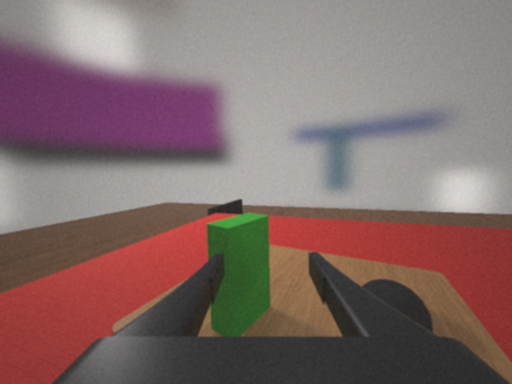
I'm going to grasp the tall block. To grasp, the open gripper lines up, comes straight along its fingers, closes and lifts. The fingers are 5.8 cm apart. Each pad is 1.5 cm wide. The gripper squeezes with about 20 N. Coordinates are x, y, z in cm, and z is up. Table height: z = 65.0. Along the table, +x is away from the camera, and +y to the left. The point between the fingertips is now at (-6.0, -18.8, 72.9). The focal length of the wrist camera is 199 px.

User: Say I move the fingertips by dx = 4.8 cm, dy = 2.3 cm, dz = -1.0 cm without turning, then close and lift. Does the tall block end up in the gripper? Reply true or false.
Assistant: true

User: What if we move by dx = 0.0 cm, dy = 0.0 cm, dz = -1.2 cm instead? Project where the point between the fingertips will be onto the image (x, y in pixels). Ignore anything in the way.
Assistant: (266, 279)

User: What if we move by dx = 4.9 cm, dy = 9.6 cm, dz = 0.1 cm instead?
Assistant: (160, 240)
